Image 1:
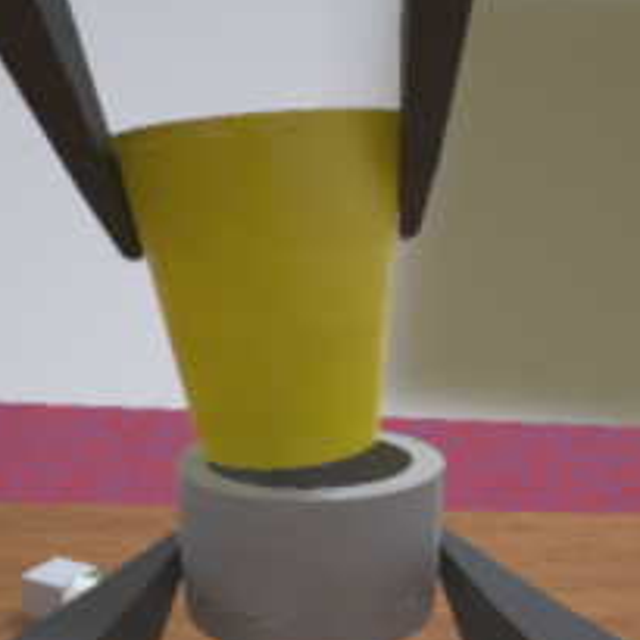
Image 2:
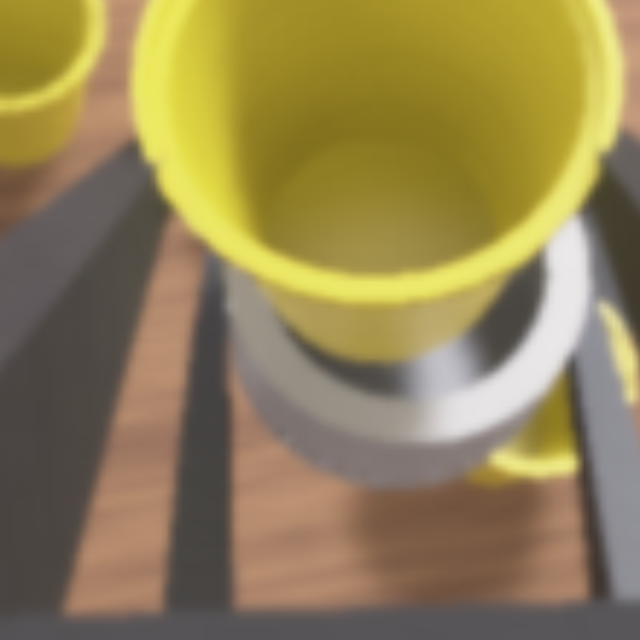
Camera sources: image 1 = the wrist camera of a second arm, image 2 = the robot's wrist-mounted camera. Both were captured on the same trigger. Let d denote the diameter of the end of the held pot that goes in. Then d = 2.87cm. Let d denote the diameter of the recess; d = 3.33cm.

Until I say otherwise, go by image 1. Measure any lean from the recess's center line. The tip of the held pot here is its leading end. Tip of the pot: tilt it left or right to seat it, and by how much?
Left by 4°
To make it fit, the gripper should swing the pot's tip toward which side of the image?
Left
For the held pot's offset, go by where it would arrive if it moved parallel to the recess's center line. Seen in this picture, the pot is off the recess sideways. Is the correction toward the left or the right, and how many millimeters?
Toward the right, 3.2 mm
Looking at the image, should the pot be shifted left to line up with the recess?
No
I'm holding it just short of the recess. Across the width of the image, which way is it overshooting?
To the left.
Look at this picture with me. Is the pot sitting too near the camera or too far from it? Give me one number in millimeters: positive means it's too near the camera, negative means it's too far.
-1.8 mm
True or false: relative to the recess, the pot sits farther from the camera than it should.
True
